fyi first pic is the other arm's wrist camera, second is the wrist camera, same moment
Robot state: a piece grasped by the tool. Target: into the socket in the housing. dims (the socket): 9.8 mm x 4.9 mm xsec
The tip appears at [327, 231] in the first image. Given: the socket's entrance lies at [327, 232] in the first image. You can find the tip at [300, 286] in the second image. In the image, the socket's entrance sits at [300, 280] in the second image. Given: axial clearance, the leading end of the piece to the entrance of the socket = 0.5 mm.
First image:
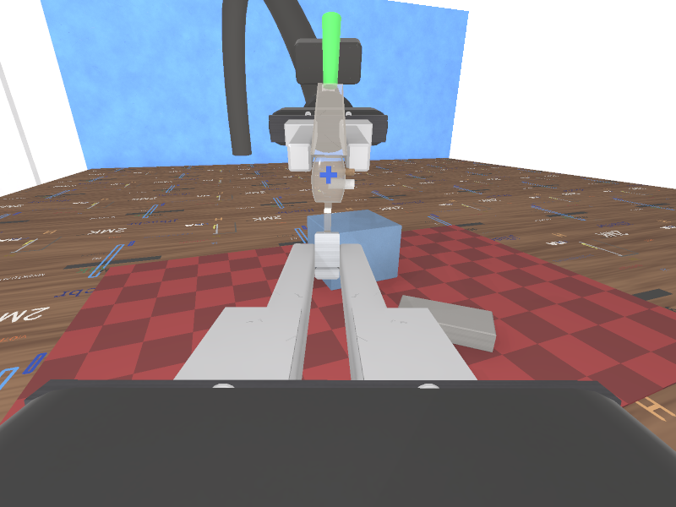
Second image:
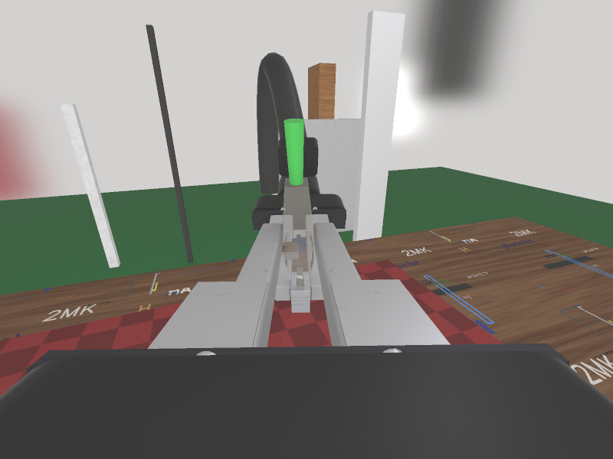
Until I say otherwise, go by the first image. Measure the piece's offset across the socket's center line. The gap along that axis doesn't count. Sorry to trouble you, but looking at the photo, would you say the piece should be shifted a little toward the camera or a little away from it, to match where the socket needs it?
toward
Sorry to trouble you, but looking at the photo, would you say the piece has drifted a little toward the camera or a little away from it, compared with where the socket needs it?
away
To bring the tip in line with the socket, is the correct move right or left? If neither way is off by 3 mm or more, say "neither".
neither
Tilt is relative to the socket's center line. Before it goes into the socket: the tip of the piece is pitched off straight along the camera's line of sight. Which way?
Away from the lens
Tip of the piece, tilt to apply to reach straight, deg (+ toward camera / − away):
5.5°
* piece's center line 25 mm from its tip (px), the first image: [328, 185]
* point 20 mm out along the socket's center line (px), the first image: [327, 195]
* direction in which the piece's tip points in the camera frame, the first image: [-0.02, 0.98, 0.21]
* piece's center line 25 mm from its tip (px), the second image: [299, 256]
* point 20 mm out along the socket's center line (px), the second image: [299, 259]
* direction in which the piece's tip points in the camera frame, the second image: [0.03, 0.86, 0.51]
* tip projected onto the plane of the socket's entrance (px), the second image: [300, 287]
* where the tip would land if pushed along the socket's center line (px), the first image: [327, 232]
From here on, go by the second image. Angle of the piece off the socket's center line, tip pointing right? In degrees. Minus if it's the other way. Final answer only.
0.7
